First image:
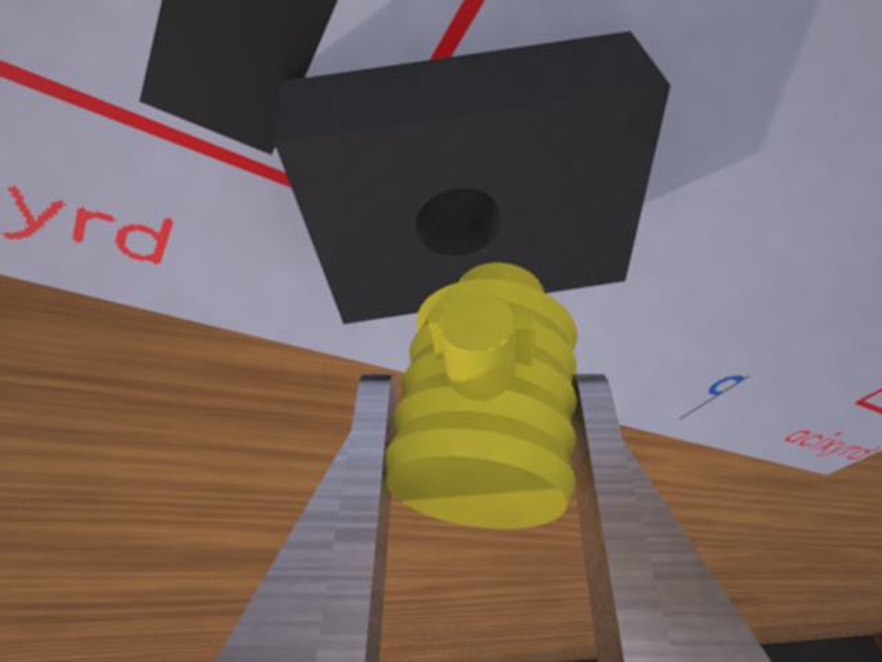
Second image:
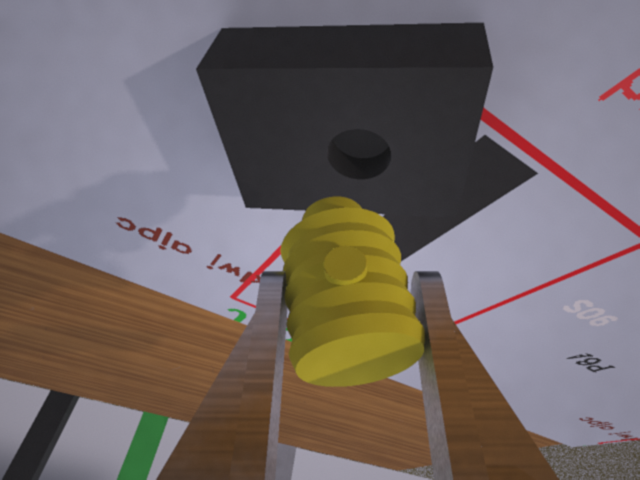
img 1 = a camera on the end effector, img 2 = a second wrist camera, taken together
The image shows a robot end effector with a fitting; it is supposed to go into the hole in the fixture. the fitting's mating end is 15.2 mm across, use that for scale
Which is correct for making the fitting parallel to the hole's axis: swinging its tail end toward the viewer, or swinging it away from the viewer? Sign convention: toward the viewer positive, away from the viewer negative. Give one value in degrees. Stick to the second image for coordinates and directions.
-3
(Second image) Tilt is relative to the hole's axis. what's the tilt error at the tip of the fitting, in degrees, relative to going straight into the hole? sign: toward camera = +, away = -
-3°
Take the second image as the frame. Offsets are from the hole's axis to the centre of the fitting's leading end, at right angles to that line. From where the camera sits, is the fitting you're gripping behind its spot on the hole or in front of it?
Behind
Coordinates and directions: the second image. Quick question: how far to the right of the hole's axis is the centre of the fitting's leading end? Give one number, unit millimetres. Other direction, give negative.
-4.2
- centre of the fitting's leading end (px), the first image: (500, 292)
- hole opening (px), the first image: (459, 224)
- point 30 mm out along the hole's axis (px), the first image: (483, 343)
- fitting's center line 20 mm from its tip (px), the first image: (488, 391)
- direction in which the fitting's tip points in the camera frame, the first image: [0.14, -0.78, 0.61]
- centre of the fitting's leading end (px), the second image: (332, 217)
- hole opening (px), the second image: (358, 155)
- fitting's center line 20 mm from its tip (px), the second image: (345, 287)
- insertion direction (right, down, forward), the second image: [0.13, -0.78, 0.61]
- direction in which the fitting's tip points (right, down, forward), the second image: [-0.14, -0.77, 0.62]
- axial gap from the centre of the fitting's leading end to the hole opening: 21.0 mm
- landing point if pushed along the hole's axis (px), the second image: (342, 160)
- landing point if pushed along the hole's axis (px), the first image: (481, 214)
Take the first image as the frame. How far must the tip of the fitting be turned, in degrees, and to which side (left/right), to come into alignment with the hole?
16 degrees, left
